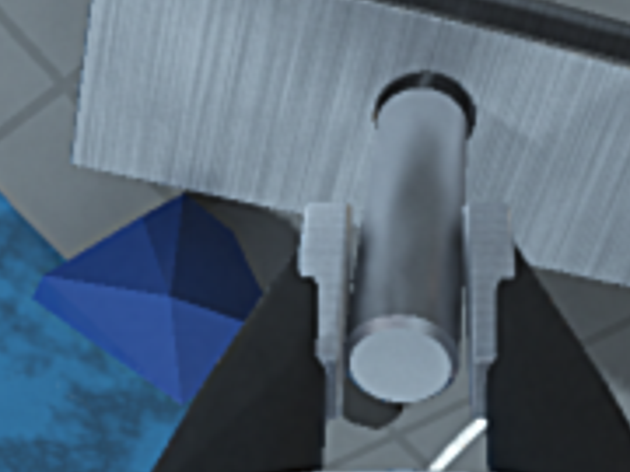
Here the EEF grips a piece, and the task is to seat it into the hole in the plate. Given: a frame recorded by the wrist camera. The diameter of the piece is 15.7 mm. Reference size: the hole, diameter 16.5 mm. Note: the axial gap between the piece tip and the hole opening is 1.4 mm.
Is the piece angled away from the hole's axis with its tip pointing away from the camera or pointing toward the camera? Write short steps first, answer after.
If it were straight, the piece would be seen about 30° from end-on
It's seen about 32° from end-on
Its back end leans 32 - 30 = 2° away from the camera, so its tip points toward the camera
Answer: toward
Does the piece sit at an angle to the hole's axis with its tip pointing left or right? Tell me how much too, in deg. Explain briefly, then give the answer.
Tip at (422, 124)
50 mm back along its center line: (405, 314)
If it were straight, that would be at (424, 305)
The difference has a component of 19.5 px left
At about 7.3 px/mm, that's 19.5 / 7.3 = 2.7 mm
Its back end leans asin(2.7 / 50) = 3° that way, so its tip points right
Answer: right, 3°
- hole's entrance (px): (424, 116)
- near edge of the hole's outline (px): (424, 74)
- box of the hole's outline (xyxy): [377, 74, 472, 156]
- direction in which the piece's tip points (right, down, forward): [0.08, -0.61, 0.79]
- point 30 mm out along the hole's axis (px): (426, 213)
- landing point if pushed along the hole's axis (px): (422, 120)
